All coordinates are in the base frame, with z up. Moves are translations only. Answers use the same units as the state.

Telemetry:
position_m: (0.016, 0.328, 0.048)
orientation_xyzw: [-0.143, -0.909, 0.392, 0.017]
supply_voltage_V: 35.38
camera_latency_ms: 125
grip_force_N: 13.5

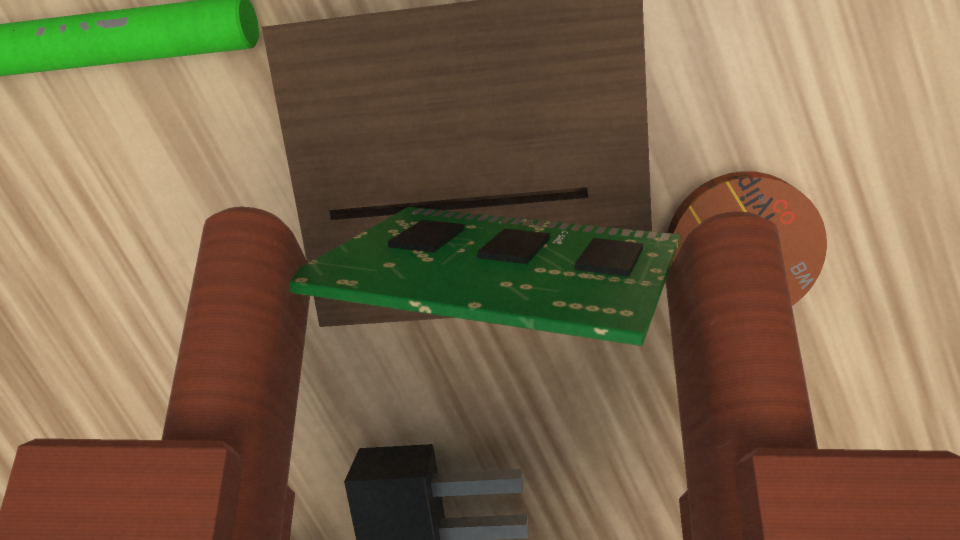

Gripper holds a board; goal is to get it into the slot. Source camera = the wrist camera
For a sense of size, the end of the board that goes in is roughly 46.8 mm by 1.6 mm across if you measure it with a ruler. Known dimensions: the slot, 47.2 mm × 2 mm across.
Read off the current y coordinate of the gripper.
0.328 m
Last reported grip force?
13.5 N
